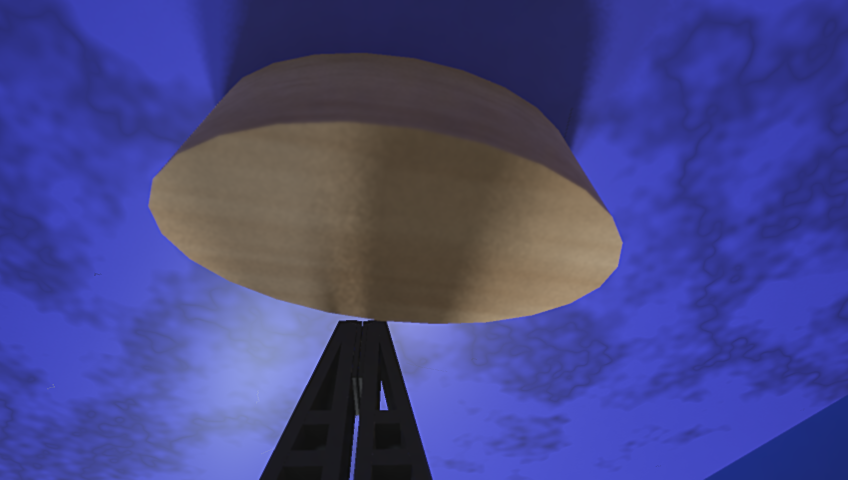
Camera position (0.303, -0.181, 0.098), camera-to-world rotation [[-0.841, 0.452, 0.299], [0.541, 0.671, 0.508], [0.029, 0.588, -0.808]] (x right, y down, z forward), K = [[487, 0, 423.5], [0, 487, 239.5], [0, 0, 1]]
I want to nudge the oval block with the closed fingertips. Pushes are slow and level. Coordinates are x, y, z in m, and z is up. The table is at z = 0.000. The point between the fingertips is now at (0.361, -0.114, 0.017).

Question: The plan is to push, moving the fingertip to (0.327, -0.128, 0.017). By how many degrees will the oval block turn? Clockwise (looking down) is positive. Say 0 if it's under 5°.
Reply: -21
